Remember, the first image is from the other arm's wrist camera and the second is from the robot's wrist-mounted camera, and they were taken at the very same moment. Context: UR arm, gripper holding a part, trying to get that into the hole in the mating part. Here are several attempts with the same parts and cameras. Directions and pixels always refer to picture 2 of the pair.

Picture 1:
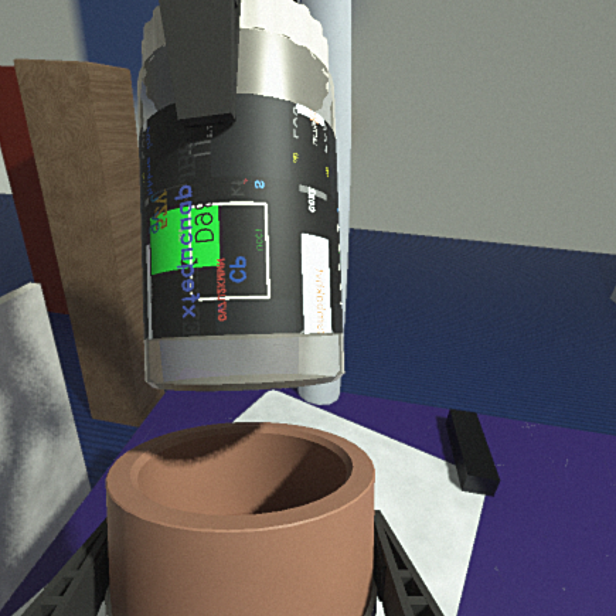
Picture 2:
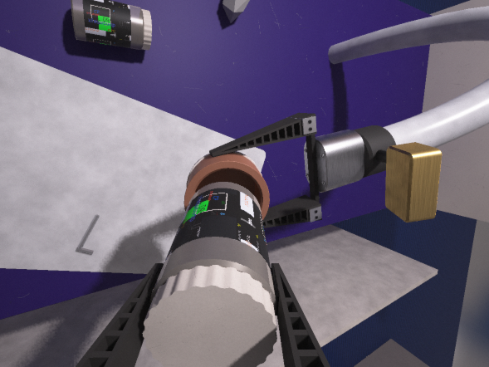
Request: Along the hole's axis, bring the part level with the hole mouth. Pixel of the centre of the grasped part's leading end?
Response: (223, 202)

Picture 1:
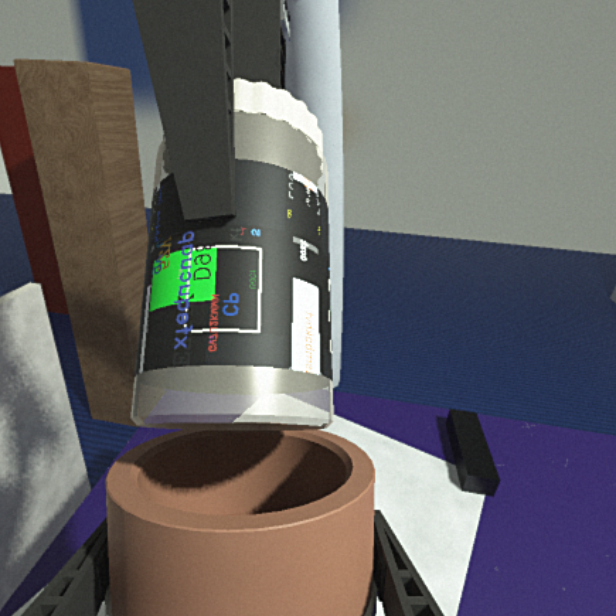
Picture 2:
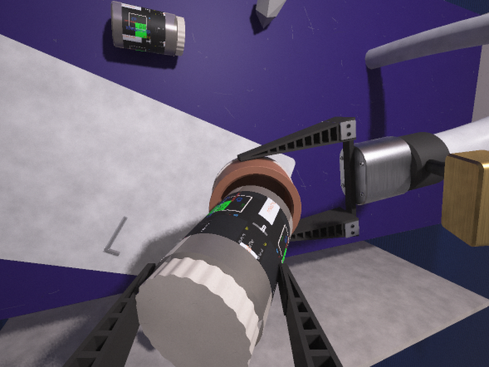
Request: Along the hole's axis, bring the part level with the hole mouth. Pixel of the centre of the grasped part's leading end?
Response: (254, 214)

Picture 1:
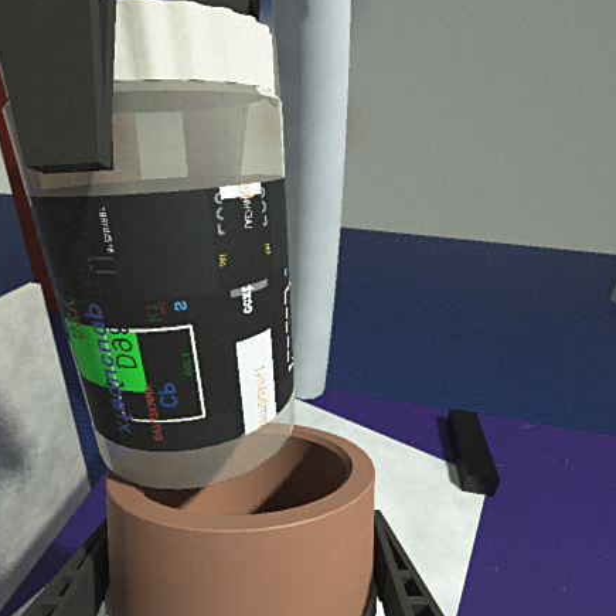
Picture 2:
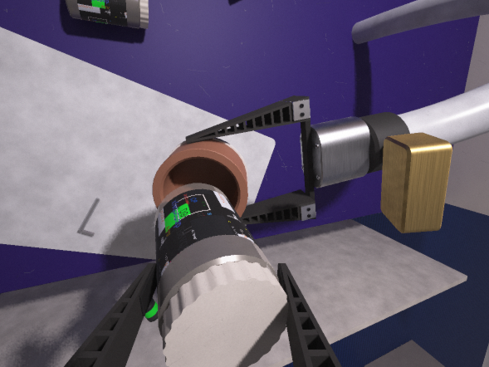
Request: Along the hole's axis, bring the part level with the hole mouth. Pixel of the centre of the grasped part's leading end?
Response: (196, 211)

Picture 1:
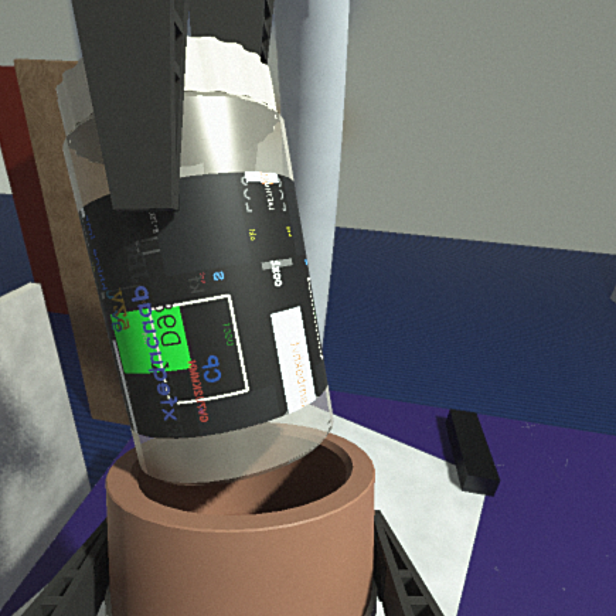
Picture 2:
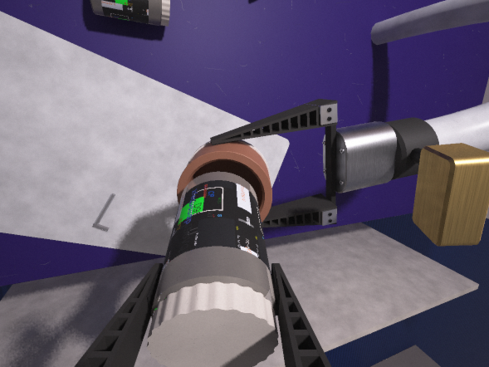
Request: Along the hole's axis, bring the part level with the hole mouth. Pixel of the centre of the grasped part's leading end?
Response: (220, 199)

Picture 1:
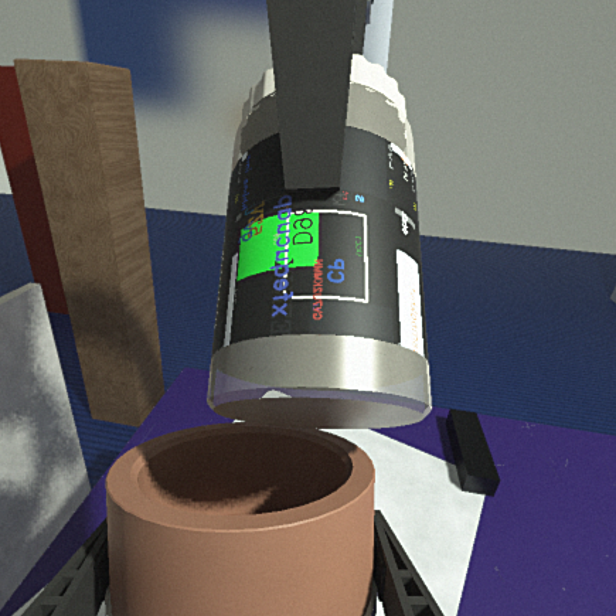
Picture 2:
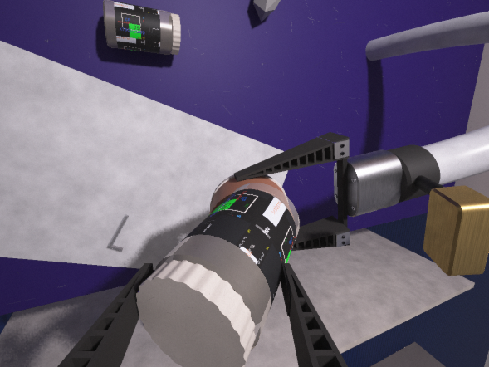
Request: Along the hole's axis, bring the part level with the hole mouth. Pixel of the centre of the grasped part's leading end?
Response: (260, 206)
